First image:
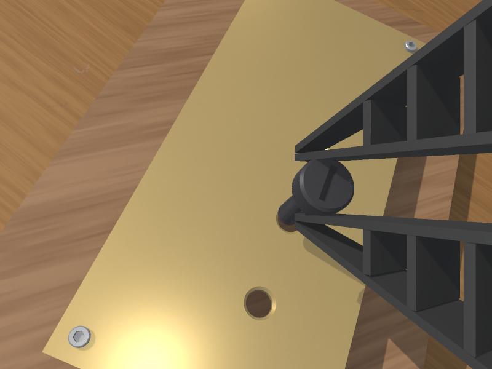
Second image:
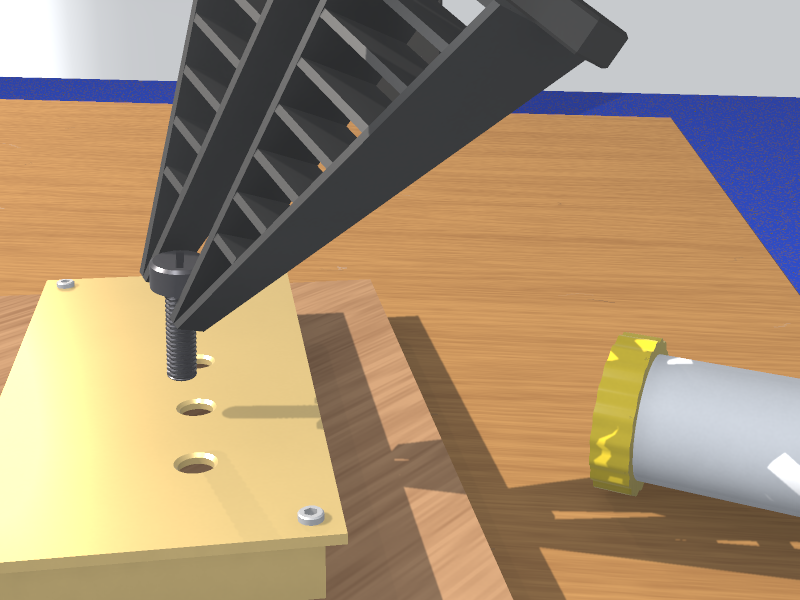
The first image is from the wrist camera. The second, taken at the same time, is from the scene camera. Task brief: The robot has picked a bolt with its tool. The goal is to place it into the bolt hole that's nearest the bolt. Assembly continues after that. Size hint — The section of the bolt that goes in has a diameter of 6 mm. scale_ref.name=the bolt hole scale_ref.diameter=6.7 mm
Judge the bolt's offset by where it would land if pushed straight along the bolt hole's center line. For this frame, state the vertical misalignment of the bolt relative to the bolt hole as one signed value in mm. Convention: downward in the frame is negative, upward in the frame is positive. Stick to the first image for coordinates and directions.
-1.8 mm
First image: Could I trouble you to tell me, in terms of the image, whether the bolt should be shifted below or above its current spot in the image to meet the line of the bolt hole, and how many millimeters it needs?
Above, 1.8 mm
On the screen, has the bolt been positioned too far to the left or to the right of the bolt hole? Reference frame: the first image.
It has been positioned too far to the left.
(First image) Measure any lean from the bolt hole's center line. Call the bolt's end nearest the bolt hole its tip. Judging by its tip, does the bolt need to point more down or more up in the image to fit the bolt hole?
down
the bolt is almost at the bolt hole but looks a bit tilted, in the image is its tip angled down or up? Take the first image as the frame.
its tip is angled up.
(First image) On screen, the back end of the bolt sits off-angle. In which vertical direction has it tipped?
Down
